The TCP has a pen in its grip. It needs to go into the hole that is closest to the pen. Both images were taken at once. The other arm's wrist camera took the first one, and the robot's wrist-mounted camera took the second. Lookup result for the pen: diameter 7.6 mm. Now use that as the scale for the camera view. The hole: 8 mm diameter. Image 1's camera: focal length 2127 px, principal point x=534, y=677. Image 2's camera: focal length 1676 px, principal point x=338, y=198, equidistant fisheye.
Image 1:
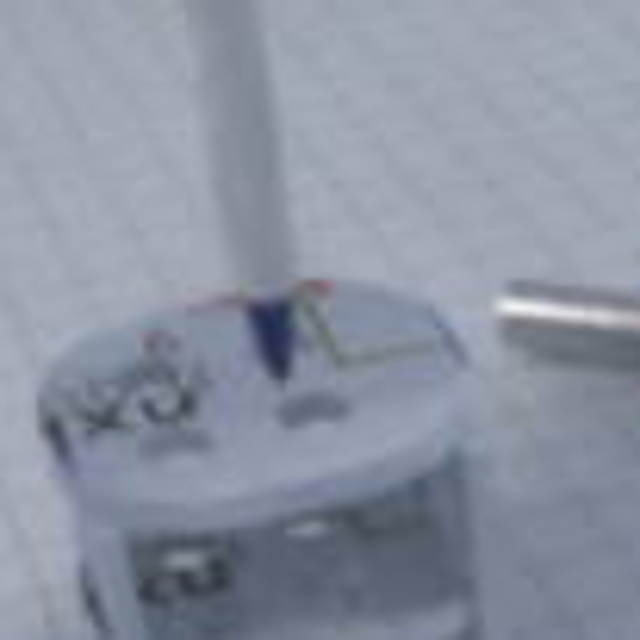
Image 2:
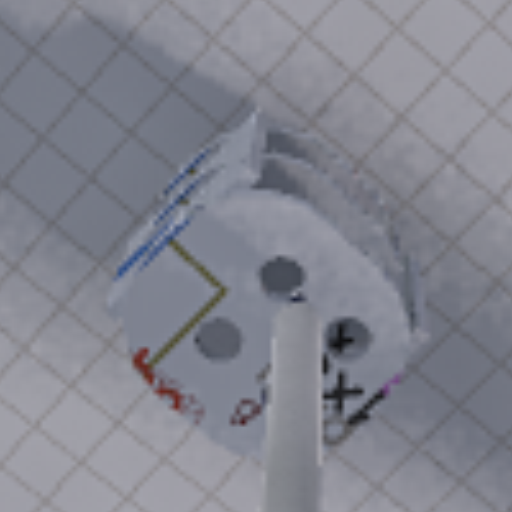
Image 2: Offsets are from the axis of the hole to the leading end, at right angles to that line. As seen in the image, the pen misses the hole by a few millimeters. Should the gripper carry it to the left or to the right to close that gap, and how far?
To the left, 3 mm
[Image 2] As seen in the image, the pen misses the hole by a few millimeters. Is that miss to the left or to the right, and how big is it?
To the right, 3 mm
